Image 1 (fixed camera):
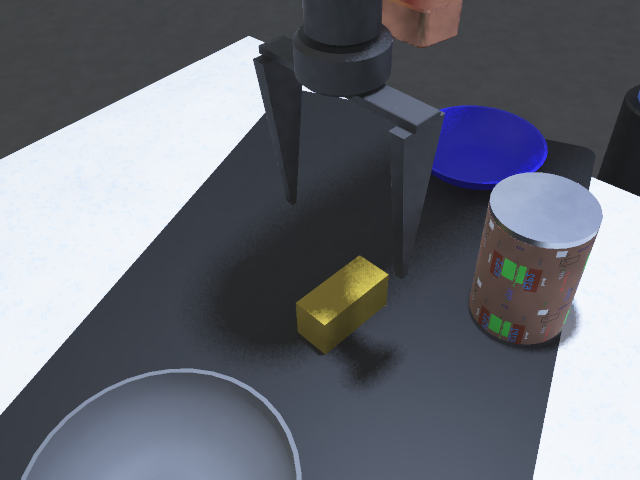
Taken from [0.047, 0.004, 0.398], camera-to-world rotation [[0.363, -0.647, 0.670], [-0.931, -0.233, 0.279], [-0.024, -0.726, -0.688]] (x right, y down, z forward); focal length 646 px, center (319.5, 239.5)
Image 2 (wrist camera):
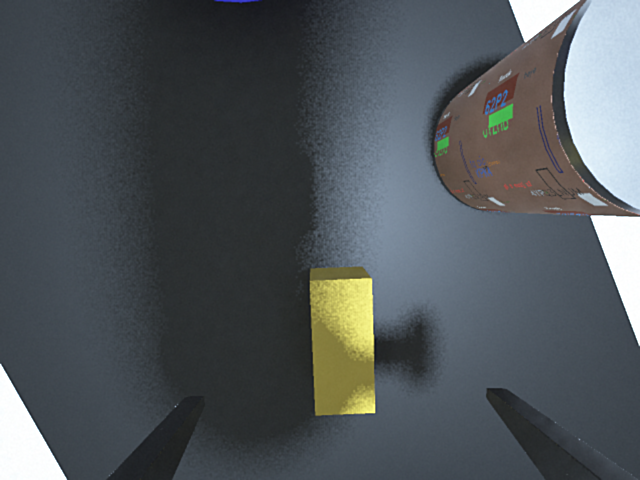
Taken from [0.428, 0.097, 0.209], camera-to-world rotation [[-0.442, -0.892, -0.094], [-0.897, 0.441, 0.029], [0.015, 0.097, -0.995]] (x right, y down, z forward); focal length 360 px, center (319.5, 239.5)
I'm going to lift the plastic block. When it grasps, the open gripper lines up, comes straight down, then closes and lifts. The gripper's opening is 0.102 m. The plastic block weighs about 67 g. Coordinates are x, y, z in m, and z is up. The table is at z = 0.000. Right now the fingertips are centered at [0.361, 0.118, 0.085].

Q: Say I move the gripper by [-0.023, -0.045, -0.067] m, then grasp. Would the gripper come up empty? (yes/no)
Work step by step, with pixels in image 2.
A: Open fingertips: [334, 334] and [519, 330]
Their height above the table: 0.018 m
Way in: a finger hits the plastic block at [336, 342].
Answer: yes

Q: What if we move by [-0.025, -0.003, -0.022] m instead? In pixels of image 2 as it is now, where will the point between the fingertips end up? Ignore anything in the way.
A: [372, 415]

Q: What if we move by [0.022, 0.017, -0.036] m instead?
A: [284, 329]

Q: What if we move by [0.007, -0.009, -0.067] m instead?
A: [344, 314]

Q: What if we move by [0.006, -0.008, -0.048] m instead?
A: [347, 328]

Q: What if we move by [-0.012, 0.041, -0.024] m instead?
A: [268, 431]

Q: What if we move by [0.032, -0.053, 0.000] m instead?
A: [442, 253]
